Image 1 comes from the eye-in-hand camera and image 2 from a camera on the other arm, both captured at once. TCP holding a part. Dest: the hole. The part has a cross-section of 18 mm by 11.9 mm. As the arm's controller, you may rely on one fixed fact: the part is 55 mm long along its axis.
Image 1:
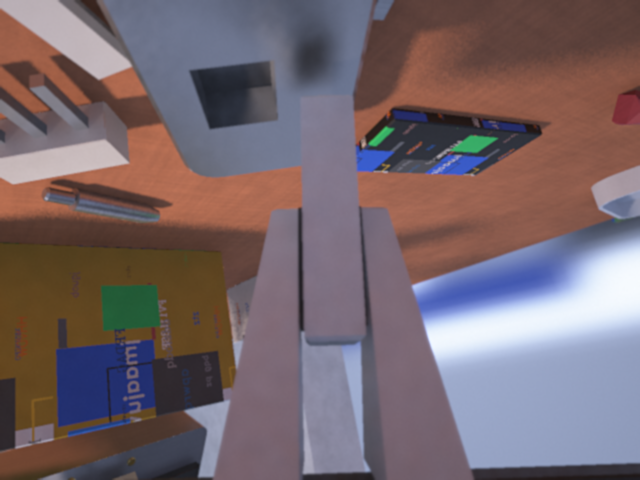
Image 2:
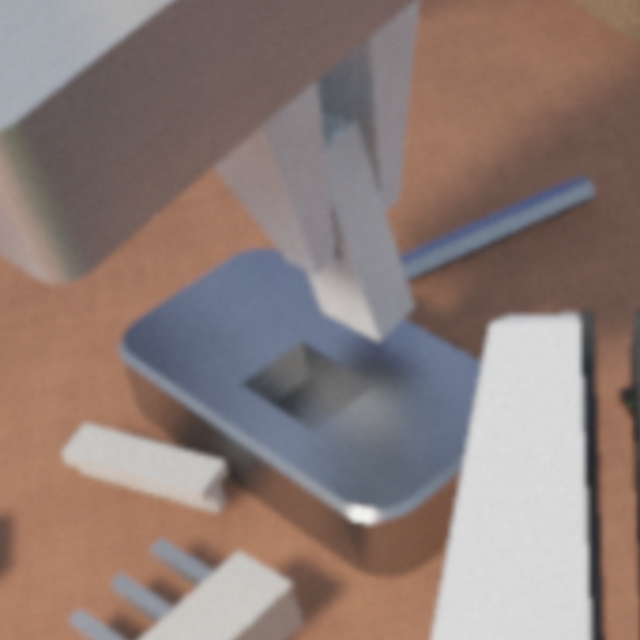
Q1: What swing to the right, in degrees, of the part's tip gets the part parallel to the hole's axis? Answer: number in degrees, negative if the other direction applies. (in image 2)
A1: -7.4
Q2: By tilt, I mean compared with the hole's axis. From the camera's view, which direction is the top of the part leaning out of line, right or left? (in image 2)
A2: Left
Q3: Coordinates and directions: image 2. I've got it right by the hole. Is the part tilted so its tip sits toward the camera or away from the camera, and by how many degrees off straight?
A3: Tip away from the camera, 5.1°
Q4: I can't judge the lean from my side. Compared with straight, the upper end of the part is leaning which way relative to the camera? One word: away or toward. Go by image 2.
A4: toward
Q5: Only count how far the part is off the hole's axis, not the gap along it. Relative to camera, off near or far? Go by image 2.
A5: Far
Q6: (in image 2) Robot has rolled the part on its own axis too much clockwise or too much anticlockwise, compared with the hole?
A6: anticlockwise
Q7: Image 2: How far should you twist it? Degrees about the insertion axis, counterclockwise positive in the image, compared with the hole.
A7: -2.5
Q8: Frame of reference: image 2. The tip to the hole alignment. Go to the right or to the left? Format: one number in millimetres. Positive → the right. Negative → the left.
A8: -17
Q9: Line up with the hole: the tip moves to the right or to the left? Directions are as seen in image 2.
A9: left
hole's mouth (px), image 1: [238, 98]
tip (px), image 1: [325, 115]
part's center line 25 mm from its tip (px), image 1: [328, 210]
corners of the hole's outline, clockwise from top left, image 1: [188, 70], [274, 60], [278, 120], [209, 129]
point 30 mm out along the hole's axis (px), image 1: [256, 212]
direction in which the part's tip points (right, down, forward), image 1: [-0.03, -0.96, 0.28]
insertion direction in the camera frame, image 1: [-0.18, -0.95, 0.27]
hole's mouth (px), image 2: [307, 384]
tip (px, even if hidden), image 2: [369, 312]
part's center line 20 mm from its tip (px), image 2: [347, 248]
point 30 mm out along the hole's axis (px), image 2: [284, 277]
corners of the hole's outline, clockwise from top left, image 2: [240, 384], [301, 340], [375, 385], [313, 431]
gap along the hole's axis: 8 mm
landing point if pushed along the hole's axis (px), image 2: [374, 338]
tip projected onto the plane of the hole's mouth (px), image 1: [320, 88]
